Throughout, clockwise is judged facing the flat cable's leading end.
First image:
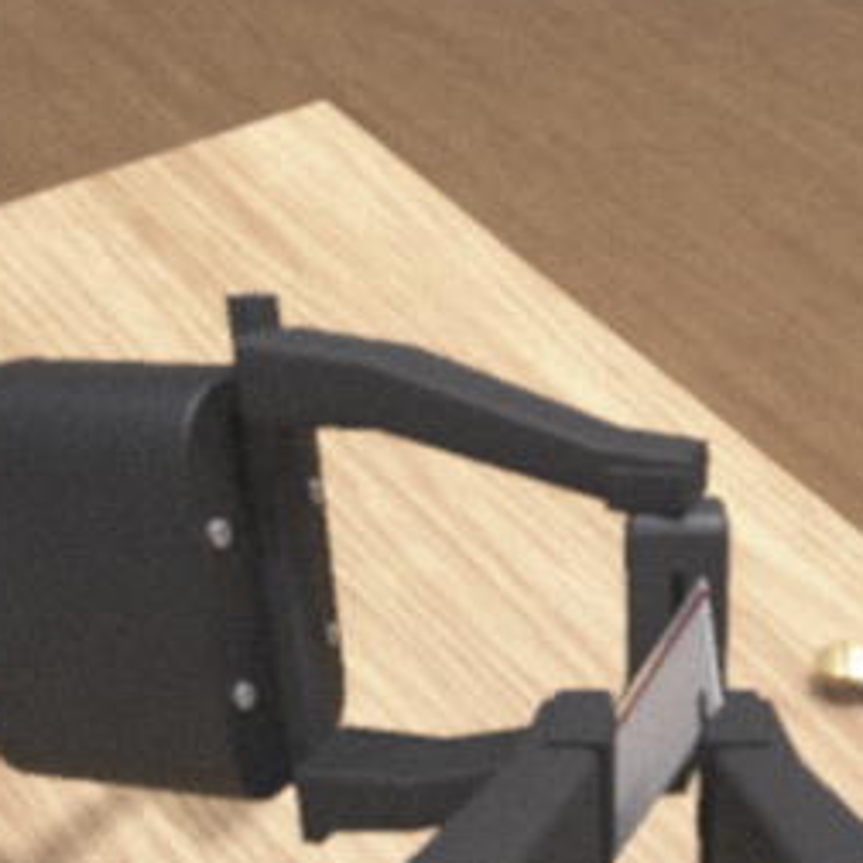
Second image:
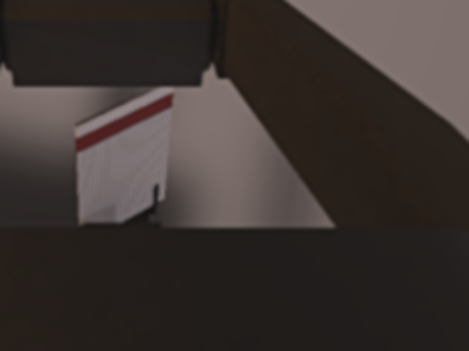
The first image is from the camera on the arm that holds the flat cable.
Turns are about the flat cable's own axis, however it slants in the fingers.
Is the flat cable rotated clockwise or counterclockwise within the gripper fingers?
Counterclockwise
